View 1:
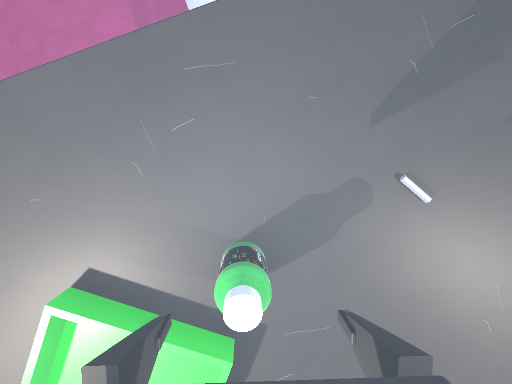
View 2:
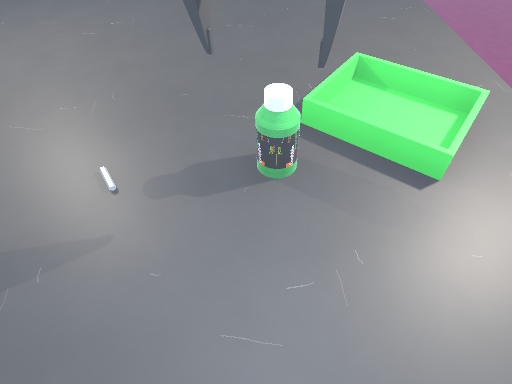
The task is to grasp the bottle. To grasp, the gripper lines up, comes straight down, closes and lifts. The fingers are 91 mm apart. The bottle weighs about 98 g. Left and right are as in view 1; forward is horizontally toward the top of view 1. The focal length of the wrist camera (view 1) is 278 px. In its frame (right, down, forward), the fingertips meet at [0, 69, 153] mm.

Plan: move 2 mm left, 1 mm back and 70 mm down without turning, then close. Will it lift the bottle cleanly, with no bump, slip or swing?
No.

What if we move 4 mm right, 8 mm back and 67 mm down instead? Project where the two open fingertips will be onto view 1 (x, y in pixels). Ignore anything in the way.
[199, 280] and [314, 278]

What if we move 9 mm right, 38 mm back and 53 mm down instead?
[204, 326] and [324, 323]

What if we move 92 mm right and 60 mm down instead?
[312, 272] and [427, 270]

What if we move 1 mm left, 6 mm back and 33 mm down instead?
[183, 299] and [319, 296]

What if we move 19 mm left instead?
[136, 319] and [303, 315]

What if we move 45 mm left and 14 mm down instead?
[101, 306] and [255, 303]

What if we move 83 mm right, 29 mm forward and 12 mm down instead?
[318, 257] and [468, 255]
